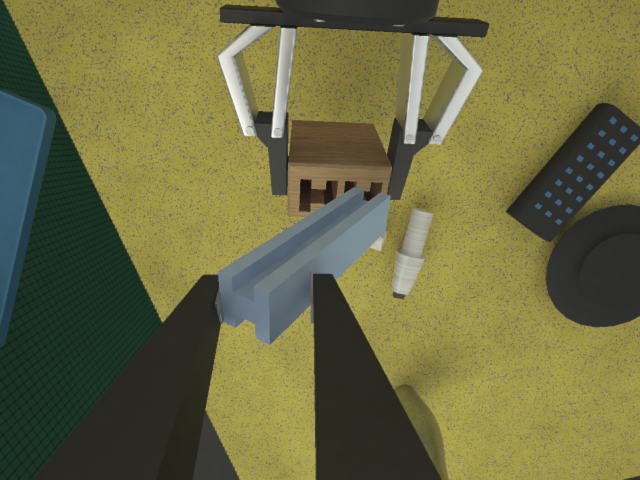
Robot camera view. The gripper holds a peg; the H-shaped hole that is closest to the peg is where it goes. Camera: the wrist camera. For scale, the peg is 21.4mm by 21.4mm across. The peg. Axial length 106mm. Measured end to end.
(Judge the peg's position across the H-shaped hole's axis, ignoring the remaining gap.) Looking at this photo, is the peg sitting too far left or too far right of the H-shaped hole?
It's sitting too far right.

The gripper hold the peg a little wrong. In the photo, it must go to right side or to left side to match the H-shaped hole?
Left side

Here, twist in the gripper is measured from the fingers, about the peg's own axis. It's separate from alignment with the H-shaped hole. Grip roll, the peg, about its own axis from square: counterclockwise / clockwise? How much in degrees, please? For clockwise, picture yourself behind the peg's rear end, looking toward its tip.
3° clockwise

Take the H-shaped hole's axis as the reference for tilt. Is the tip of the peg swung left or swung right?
It's swung right.

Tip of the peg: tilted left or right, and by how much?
Right by 27°

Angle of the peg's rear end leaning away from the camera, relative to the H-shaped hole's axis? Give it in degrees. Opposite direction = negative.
-20

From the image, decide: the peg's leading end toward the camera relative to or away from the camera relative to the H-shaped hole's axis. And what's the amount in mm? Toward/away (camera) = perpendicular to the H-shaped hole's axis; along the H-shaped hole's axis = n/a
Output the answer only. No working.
2.9 mm toward

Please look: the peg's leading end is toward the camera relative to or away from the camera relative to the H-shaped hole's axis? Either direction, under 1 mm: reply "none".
Toward
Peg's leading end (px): (369, 209)
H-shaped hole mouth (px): (361, 198)
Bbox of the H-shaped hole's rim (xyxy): [341, 181, 382, 214]
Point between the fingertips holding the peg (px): (268, 282)
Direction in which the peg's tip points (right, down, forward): [0.53, -0.37, 0.76]
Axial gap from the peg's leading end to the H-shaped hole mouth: 18.5 mm
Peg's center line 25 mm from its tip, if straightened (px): (376, 235)
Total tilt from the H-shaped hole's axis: 33°
